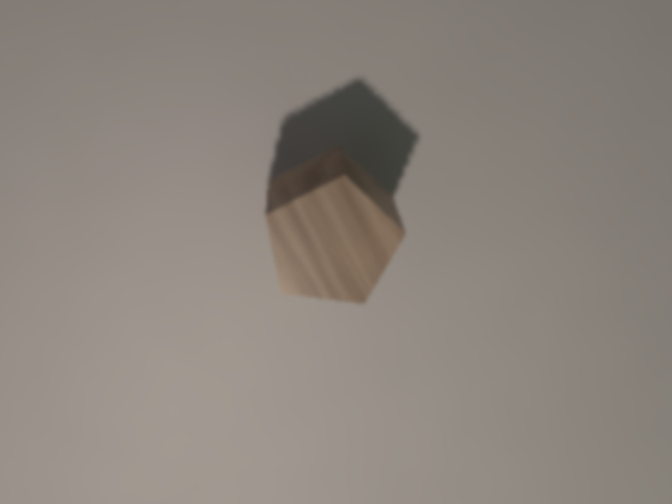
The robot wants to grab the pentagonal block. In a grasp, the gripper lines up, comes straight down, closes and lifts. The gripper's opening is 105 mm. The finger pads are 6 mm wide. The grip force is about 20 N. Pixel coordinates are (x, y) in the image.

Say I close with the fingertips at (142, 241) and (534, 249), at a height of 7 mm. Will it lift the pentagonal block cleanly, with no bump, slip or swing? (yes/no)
yes
